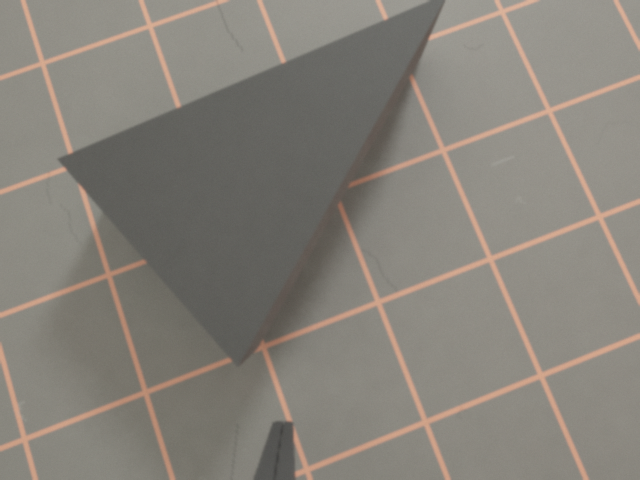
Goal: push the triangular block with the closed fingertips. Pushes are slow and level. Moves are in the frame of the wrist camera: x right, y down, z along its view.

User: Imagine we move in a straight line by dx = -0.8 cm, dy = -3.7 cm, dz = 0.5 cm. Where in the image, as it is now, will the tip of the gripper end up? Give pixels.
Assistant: [258, 289]

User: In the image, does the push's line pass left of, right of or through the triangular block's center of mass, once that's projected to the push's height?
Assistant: Left of it

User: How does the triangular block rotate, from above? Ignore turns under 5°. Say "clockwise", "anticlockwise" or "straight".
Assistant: clockwise

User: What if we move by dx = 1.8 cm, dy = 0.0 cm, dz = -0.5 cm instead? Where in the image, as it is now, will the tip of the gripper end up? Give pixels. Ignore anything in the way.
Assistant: [354, 438]

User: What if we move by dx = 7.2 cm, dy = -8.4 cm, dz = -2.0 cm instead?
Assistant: [615, 78]
